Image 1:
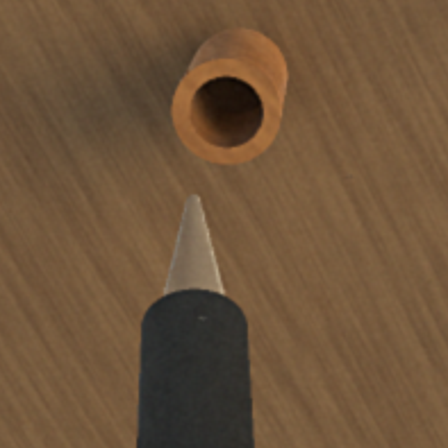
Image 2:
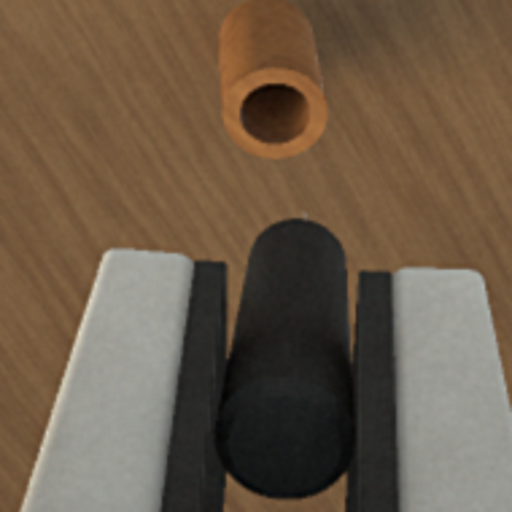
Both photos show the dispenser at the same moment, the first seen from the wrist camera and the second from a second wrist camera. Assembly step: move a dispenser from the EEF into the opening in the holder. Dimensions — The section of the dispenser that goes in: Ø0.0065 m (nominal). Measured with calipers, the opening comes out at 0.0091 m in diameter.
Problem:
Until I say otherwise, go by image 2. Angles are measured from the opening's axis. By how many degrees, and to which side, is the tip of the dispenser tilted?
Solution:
3° to the right
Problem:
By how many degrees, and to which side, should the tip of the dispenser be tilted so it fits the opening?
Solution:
3° to the left
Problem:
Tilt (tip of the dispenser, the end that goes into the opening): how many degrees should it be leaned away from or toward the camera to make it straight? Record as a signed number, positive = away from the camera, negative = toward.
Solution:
-19°
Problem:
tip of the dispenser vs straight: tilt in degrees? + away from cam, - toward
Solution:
+19°
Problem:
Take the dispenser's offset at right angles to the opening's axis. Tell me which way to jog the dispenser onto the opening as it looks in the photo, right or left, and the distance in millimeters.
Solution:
Left, 1 millimeter
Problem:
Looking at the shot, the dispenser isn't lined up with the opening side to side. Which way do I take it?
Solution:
Left
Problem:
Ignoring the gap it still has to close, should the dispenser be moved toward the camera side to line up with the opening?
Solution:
No
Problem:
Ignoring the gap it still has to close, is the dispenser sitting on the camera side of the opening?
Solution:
Yes
